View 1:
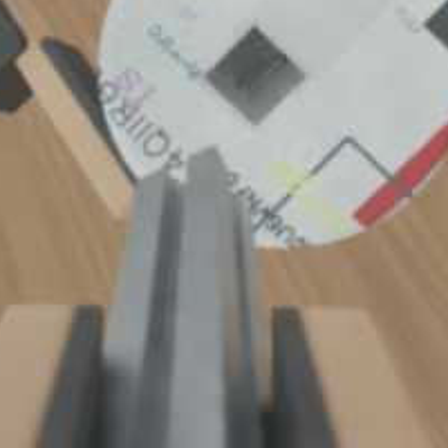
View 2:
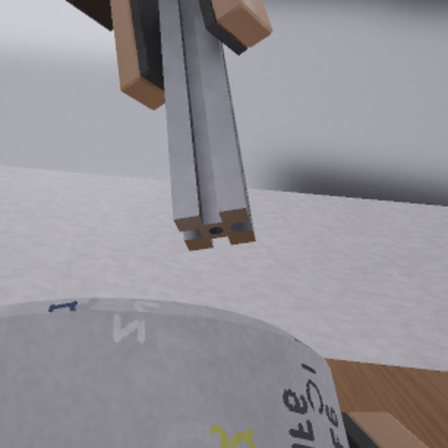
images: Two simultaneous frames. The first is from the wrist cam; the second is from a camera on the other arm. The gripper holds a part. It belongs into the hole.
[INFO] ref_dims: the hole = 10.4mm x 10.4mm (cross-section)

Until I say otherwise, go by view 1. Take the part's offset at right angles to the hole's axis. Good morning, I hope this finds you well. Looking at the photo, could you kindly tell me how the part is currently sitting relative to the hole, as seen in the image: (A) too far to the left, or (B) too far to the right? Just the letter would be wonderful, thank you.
A

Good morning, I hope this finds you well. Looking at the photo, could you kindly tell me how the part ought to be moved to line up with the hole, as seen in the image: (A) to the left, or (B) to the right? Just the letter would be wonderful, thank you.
B

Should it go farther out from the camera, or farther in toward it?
Farther in toward the camera, 7.9 mm.

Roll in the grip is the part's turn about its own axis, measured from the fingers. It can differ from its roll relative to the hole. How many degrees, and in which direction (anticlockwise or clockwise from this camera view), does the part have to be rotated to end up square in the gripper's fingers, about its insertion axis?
26°, clockwise

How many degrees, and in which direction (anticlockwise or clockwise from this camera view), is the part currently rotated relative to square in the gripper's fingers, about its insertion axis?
26°, anticlockwise

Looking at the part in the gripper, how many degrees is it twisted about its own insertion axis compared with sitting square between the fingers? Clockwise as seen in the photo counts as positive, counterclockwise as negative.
-26°

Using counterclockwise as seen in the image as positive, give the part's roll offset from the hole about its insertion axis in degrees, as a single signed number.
-20
